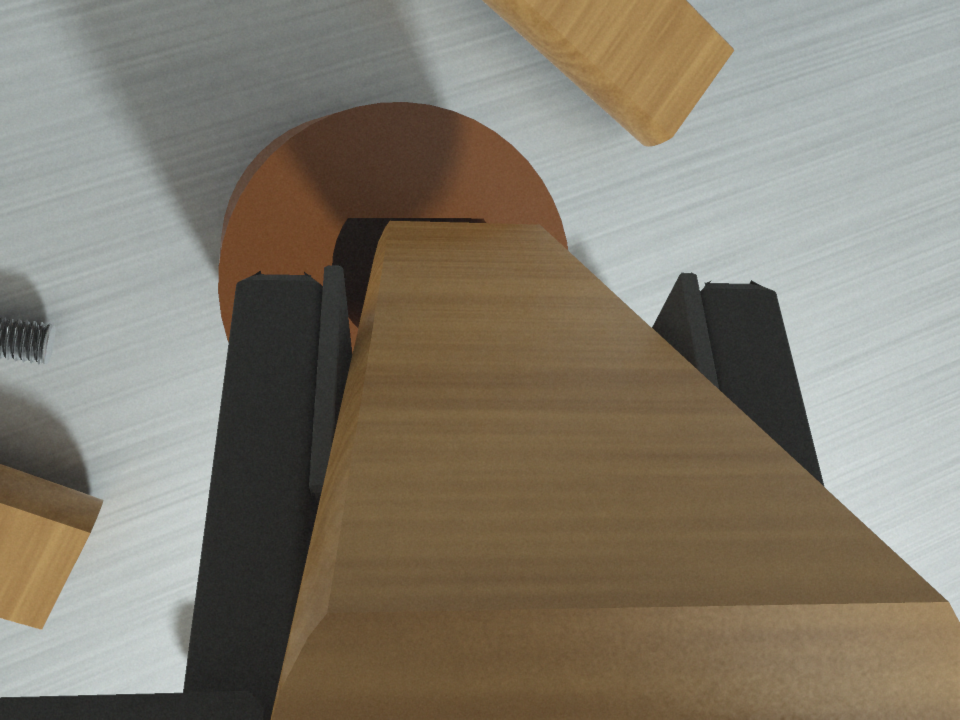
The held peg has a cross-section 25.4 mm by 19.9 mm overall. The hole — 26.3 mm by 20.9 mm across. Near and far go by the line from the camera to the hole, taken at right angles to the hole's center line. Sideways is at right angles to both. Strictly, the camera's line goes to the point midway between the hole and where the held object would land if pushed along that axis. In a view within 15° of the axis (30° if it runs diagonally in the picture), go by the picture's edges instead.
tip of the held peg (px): [463, 274]
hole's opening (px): [416, 267]
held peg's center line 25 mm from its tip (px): [478, 319]
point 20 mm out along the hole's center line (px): [449, 289]
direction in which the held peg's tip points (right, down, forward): [-0.08, -0.30, 0.95]

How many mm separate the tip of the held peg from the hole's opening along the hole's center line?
Can't tell exactly when looking along the axis: about 10 to 24 mm. A look from the side would settle it.
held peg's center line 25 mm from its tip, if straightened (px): [523, 307]
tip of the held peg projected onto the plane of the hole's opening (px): [439, 260]

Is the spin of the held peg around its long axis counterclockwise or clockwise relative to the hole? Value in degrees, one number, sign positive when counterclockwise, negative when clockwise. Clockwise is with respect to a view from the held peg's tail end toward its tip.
0

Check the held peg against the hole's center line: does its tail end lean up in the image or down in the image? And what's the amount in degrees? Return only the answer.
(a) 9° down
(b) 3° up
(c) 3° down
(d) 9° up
a

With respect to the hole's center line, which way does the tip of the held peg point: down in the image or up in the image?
up

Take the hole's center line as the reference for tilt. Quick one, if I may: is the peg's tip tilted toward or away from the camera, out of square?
Away

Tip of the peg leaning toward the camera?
No

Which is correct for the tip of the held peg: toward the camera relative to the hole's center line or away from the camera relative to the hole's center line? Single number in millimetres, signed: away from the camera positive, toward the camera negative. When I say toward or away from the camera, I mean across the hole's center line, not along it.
+2.6
